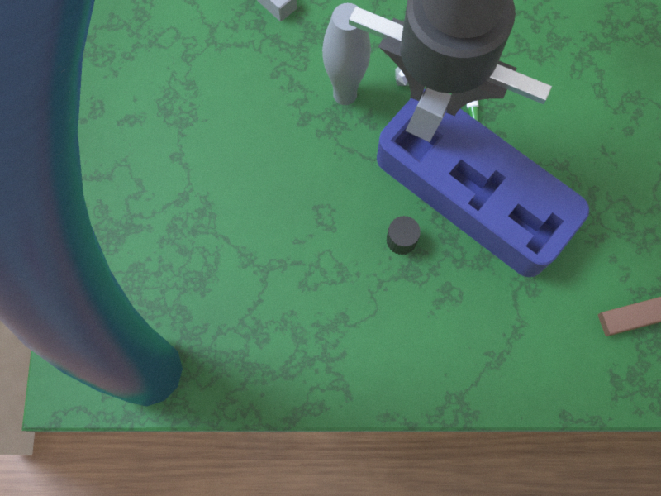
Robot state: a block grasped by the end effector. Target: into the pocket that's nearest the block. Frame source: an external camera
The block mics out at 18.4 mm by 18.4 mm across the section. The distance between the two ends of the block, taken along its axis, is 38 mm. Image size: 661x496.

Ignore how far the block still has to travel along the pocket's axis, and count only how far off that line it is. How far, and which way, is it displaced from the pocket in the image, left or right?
1.4 mm right
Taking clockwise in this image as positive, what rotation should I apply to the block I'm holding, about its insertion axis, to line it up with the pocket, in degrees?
+15°
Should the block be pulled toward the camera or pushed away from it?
pulled
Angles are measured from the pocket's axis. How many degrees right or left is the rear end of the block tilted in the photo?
6° right.
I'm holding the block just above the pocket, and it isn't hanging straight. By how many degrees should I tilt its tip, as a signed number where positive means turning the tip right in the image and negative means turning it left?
6°
